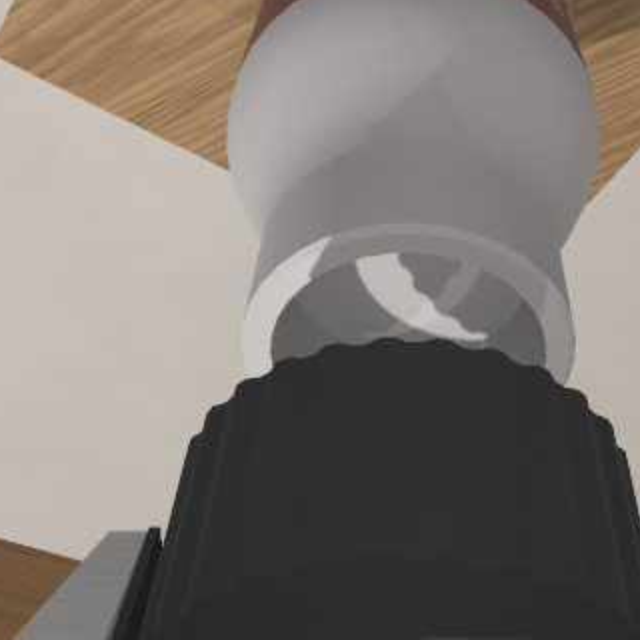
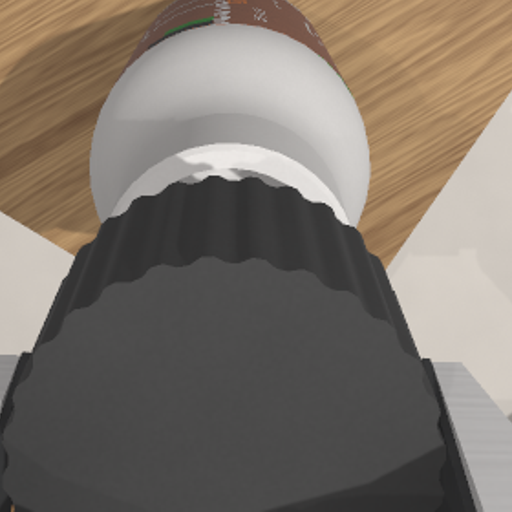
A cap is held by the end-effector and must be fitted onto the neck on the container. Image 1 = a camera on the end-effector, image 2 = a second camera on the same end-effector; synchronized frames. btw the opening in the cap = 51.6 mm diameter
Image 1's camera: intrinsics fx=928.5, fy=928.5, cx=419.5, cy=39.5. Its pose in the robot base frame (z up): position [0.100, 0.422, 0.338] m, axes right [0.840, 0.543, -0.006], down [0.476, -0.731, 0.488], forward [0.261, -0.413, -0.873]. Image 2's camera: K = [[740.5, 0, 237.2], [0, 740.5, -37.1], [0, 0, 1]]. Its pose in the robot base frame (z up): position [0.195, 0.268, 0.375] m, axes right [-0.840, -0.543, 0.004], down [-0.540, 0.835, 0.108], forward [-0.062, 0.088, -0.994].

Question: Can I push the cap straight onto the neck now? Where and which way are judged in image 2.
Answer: Yes. It's lined up and straight, so slide it straight on.
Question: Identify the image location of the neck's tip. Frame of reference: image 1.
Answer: (408, 357)
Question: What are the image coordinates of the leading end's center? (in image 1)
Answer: (406, 496)
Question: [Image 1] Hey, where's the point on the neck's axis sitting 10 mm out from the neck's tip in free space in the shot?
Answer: (407, 414)
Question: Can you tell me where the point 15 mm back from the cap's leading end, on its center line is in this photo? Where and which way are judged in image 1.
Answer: (404, 618)
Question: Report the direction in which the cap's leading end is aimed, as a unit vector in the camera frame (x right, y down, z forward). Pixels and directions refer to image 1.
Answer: [0.00, -0.49, 0.87]
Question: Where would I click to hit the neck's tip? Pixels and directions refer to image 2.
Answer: (228, 271)
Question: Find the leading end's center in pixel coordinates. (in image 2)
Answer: (226, 344)
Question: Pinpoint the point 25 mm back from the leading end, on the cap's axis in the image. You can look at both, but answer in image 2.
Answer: (224, 467)
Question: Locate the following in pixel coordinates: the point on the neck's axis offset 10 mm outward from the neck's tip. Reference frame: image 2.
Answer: (227, 300)
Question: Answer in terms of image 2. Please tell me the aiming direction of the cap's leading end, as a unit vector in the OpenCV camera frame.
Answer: [0.00, -0.11, 0.99]
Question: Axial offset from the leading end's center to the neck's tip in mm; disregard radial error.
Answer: 22.3 mm
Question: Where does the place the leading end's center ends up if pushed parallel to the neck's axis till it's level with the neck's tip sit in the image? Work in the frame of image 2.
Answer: (227, 271)
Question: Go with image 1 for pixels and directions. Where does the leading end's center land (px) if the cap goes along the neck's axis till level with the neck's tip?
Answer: (409, 357)
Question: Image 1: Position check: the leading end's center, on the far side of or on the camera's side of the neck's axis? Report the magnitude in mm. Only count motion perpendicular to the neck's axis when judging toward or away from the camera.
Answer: 0.0 mm
